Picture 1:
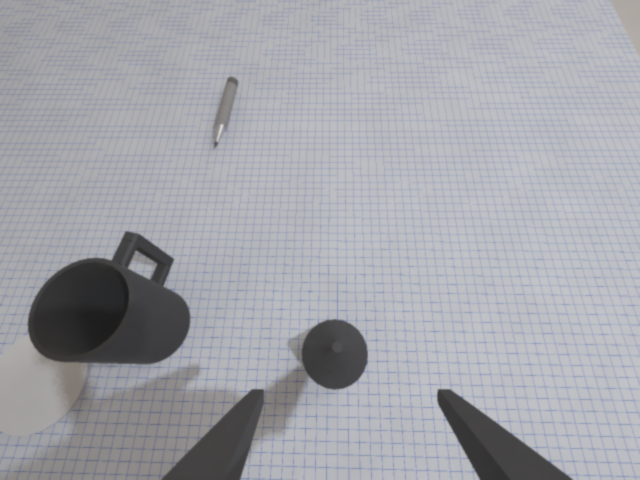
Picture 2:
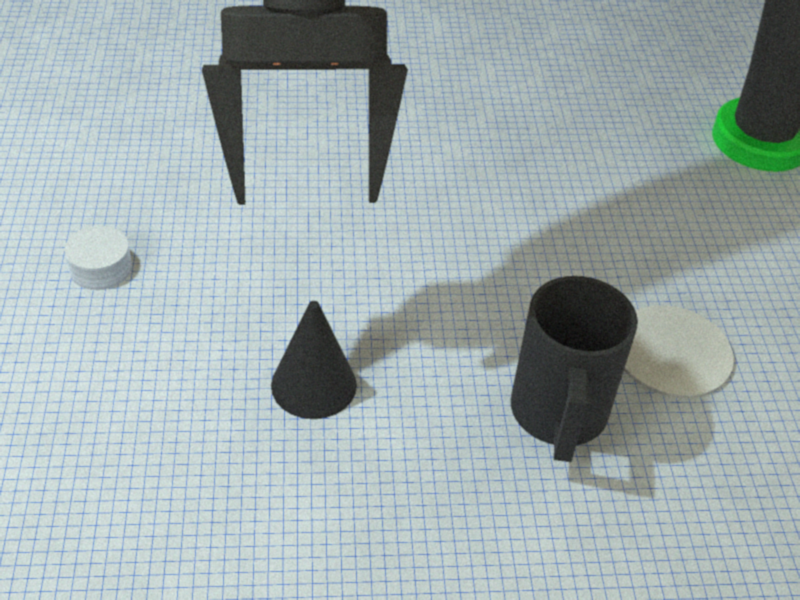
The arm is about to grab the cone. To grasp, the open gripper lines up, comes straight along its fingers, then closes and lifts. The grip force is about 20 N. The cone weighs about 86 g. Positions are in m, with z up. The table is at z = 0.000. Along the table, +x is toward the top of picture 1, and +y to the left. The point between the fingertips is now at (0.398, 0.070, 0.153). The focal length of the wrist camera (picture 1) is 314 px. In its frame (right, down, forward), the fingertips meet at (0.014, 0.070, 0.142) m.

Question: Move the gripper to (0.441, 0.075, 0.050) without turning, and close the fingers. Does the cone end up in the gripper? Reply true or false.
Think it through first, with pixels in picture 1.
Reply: Open fingertips: (284, 326) and (381, 326)
Their height above the table: 0.050 m
Way in: clear.
The fingers overlap it by 0.040 m from their tips.
They meet a corner or a slope.
That's too steep for friction to hold.
Answer: false

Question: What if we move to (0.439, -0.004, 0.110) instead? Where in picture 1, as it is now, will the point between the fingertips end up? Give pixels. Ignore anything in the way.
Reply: (462, 316)

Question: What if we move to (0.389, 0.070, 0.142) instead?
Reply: (347, 415)

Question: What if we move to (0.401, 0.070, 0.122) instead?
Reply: (346, 385)

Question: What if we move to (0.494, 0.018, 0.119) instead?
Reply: (420, 231)

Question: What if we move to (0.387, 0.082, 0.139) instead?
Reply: (324, 418)

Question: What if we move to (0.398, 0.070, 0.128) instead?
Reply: (346, 391)

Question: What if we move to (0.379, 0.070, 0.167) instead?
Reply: (354, 453)

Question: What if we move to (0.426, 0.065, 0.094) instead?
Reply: (349, 341)
